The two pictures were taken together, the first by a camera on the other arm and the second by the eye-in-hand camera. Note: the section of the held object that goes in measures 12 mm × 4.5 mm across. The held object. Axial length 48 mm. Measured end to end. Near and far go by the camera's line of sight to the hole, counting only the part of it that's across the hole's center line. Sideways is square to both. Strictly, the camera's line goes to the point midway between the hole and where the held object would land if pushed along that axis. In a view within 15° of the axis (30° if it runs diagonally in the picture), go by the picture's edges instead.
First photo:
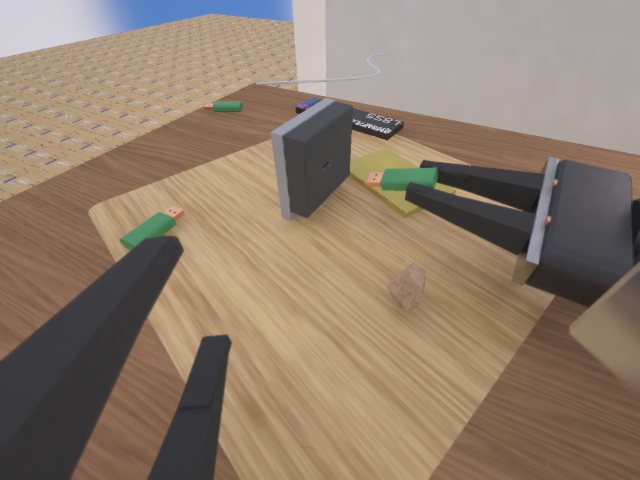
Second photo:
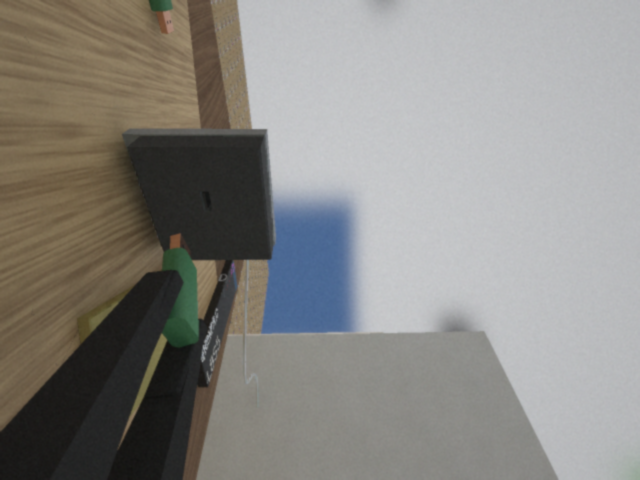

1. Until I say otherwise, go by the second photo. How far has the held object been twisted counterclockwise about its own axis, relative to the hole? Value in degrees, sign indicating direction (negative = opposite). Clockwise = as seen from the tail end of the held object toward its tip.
8
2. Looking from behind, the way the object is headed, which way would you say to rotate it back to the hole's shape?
Clockwise.
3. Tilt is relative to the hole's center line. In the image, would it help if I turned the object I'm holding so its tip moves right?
Yes
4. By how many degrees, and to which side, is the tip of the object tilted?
16° to the left
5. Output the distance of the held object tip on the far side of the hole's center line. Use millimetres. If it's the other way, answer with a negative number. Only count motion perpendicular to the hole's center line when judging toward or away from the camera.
4.0
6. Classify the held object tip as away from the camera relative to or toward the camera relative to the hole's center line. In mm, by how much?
Away, 4.0 mm
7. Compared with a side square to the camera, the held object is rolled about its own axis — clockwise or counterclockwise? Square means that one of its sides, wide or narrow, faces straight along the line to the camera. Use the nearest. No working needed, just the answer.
Counterclockwise
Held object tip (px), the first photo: (368, 179)
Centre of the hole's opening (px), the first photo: (327, 164)
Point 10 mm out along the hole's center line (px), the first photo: (338, 168)
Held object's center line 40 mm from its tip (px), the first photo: (423, 179)
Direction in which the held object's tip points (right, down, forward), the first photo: [-0.89, -0.08, 0.45]
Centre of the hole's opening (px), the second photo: (206, 201)
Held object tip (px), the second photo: (180, 243)
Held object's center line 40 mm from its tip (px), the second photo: (179, 315)
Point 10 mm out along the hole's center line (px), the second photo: (201, 211)
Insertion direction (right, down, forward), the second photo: [-0.03, -0.60, 0.80]
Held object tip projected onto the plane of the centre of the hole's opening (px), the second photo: (200, 205)
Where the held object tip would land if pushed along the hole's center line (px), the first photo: (328, 167)
